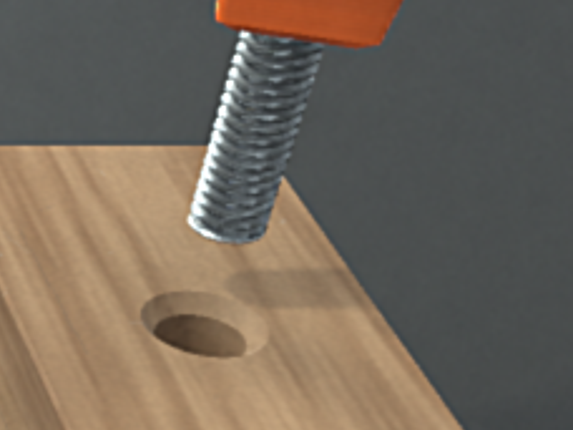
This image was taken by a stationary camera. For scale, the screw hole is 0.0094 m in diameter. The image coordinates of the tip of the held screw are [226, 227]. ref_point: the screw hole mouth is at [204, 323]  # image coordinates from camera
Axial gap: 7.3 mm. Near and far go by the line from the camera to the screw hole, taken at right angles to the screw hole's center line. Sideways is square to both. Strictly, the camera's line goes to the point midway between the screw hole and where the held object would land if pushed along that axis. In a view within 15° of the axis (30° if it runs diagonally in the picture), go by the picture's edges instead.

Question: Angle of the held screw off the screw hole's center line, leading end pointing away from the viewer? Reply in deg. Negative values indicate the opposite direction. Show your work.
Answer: If it were straight, the held screw would be seen about 64° from end-on
It's seen about 64° from end-on
Its back end leans 64 - 64 = 0°
=> 0
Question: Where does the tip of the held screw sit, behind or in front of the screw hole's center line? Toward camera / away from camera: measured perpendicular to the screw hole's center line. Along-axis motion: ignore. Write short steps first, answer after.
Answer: Leading end at [226, 227], screw hole at [204, 323]
Gap along the axis ≈ 7.3 mm
Pushed straight in, it lands at [207, 290]
Its miss has a component of 33.4 px away from the viewer
Scale that way ≈ 4.78 px/mm
Offset = 33.4 / 4.78 = 7.0 mm
=> Behind
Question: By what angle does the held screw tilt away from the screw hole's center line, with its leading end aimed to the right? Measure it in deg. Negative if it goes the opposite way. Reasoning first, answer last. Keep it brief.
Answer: Leading end at [226, 227]
10 mm back along its center line: [253, 135]
If it were straight, that would be at [253, 135]
The difference has a component of 0.0 px to the right
At about 10.48 px/mm, that's 0.0 / 10.48 = 0.0 mm
Its back end leans asin(0.0 / 10) = 0° that way
=> 0
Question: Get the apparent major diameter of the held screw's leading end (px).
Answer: 78 px
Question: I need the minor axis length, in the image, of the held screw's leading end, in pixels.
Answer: 35 px
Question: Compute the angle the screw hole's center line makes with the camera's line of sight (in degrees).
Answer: 61°
